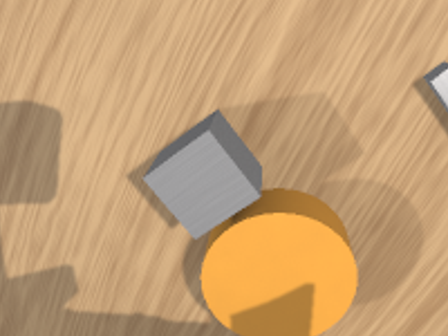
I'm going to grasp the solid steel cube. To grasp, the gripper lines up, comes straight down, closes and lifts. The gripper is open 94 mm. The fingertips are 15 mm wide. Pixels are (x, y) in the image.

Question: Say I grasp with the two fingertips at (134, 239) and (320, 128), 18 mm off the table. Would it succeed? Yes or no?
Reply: Yes
